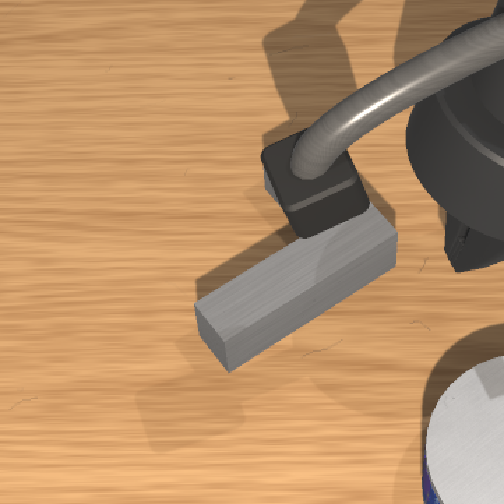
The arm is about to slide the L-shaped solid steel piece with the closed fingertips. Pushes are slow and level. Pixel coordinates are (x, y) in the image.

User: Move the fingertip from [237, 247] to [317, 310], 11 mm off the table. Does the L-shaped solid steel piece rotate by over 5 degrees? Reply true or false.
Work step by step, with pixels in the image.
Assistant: In the image, it goes mostly right.
The center of mass is at [303, 252].
The push's line passes below the center of mass.
Pushing right, below the center of mass, turns it counterclockwise.
Answer: true
